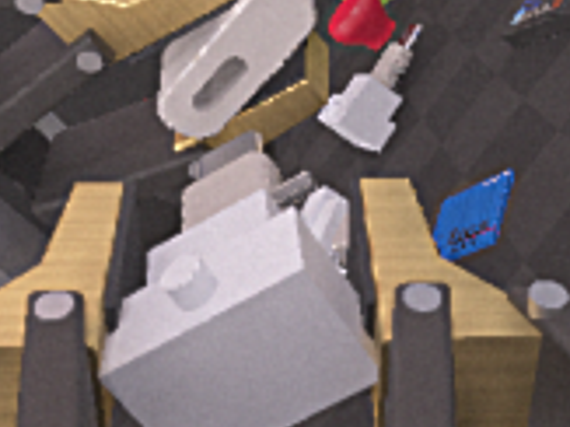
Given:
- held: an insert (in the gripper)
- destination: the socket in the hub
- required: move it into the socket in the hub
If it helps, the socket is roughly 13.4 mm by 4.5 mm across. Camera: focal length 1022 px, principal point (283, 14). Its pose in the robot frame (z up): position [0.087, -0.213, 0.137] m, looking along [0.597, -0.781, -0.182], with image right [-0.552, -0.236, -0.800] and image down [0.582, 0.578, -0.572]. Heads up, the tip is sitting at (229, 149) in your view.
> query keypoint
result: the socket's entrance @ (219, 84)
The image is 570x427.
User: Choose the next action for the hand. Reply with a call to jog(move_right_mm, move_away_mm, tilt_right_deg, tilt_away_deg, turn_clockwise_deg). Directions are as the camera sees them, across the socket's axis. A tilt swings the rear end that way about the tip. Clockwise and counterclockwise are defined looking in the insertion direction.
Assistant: jog(-1.6, -5.2, -1, 6, -21)
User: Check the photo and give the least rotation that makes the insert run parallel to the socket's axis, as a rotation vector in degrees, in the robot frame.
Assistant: [-2, -2, -6]
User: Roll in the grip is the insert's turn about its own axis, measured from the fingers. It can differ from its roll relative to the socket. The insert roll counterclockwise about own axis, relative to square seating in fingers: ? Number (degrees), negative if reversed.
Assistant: +30
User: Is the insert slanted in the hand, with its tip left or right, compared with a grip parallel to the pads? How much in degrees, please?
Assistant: 3° left
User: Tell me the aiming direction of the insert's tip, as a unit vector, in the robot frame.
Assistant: [0.35, -0.93, 0.13]
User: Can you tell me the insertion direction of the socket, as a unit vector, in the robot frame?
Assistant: [0.25, -0.95, 0.18]
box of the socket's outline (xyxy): [191, 56, 247, 112]
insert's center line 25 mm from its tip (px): (235, 240)
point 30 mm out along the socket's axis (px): (220, 198)
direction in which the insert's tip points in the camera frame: [-0.08, -0.41, 0.91]
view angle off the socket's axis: 34°
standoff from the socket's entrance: 11.5 mm
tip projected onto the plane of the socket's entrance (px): (228, 109)
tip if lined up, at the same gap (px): (219, 124)
